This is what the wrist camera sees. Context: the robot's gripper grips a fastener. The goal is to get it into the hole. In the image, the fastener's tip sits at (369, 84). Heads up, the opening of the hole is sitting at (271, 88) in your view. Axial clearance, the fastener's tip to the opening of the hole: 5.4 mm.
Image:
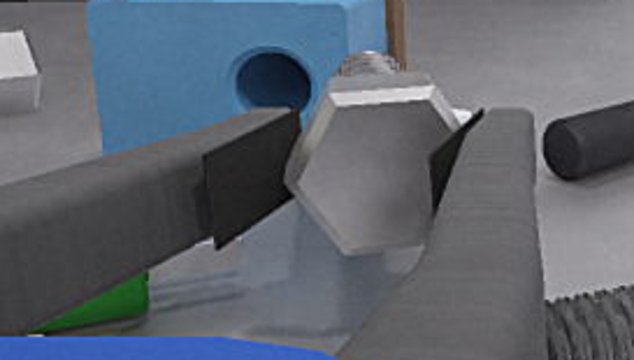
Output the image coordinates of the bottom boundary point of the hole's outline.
(275, 123)

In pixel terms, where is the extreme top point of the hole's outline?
(267, 53)

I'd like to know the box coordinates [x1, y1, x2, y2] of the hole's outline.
[232, 53, 309, 123]

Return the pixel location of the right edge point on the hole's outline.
(309, 87)

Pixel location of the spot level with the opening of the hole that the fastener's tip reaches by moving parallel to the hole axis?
(373, 80)

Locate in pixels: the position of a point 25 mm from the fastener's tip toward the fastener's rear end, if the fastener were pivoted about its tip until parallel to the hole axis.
(349, 103)

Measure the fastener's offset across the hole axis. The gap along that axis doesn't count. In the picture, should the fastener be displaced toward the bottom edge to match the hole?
Yes

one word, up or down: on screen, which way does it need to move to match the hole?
down

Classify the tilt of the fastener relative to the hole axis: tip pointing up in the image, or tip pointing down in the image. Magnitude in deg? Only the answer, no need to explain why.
0°

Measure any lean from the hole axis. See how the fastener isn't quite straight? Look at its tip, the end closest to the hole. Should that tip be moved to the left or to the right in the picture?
Right
